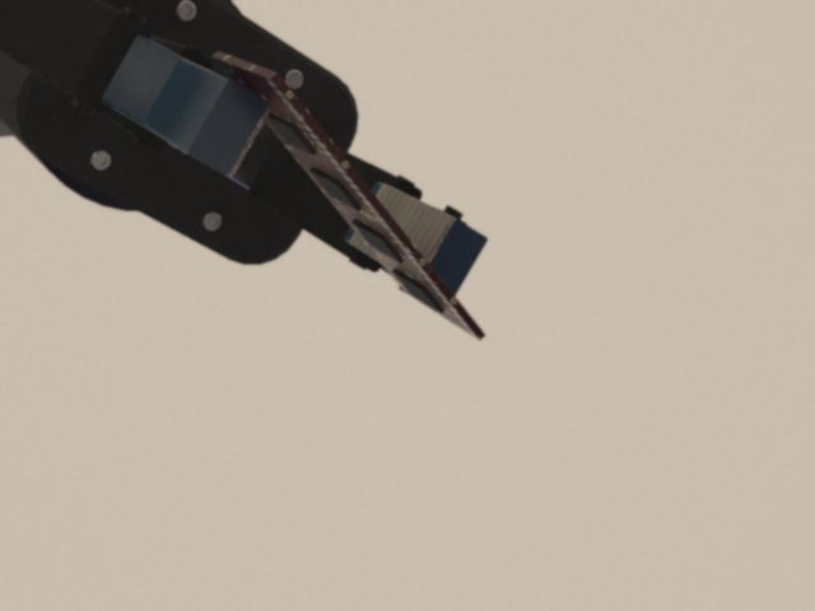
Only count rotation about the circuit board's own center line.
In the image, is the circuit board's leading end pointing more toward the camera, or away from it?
toward

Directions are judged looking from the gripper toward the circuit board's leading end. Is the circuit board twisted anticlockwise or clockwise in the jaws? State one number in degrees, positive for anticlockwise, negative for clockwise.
19
